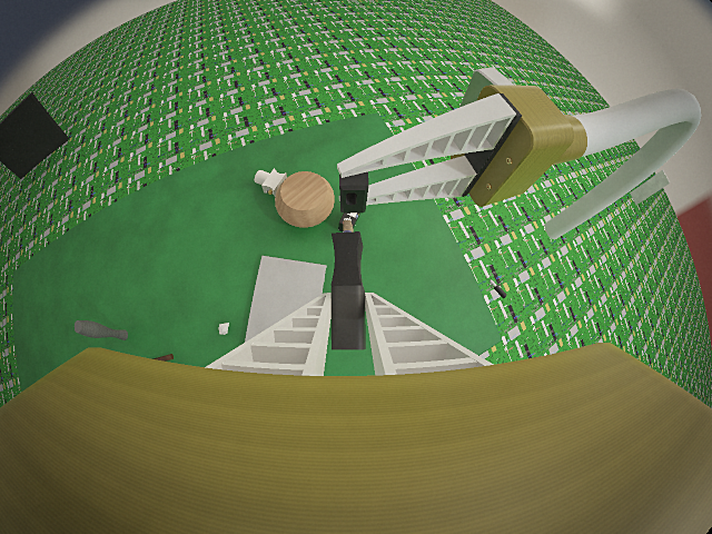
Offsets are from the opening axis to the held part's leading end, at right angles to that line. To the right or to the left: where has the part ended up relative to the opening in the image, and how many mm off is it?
To the left, 2.1 mm
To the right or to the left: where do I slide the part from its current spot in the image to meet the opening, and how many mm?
To the right, 2.1 mm
